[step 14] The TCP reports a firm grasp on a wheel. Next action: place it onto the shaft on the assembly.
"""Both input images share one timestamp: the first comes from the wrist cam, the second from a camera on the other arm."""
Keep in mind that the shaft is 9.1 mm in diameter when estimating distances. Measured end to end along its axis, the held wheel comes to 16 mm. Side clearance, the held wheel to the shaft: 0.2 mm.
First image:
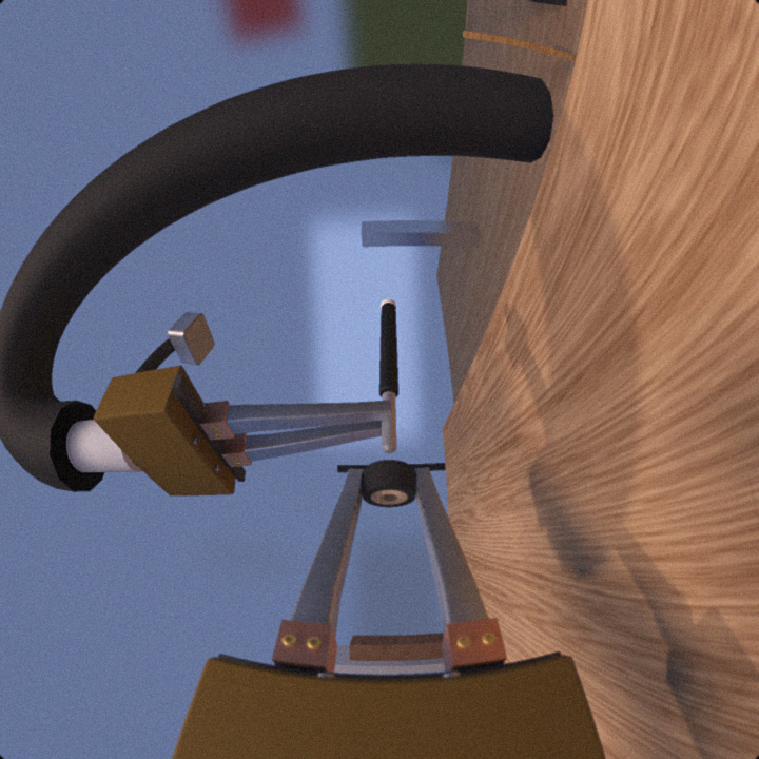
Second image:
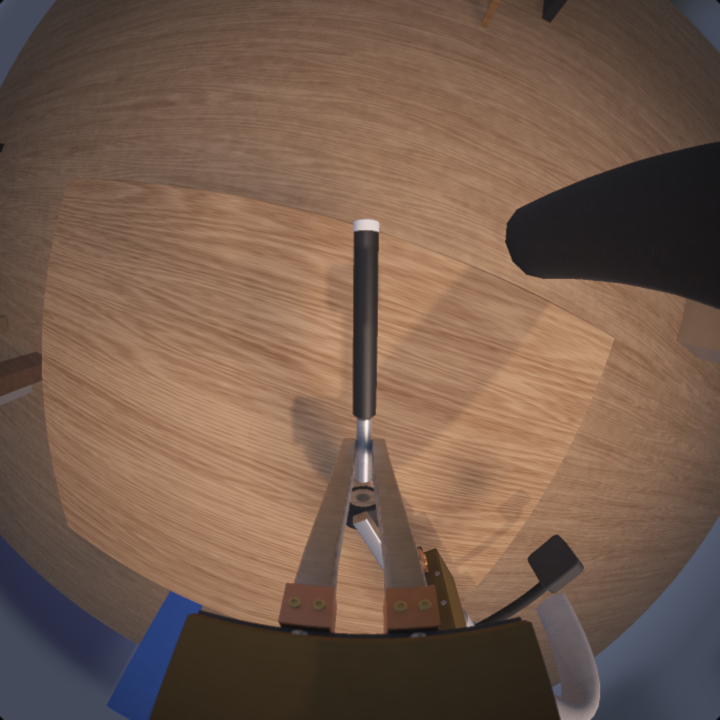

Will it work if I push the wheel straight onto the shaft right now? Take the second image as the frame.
Yes. It's lined up and straight, so push it straight on.
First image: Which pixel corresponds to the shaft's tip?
(389, 451)
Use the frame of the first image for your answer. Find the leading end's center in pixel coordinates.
(389, 471)
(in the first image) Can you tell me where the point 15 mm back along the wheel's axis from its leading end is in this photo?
(389, 495)
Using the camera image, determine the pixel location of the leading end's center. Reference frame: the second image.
(363, 497)
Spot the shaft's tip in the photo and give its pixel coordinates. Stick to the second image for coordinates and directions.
(363, 480)
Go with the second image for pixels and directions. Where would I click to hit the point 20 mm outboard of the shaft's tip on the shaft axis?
(362, 505)
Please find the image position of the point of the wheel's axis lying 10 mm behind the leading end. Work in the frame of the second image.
(362, 509)
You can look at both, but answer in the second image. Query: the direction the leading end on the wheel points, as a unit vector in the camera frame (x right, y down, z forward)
[0.01, -0.98, -0.20]
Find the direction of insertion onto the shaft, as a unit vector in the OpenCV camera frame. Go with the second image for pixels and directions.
[0.01, -0.98, -0.20]
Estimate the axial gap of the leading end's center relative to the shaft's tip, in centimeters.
1.3 cm
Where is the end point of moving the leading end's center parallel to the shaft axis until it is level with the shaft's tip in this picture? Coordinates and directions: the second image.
(363, 480)
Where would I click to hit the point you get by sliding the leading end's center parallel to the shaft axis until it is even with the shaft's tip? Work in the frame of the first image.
(389, 451)
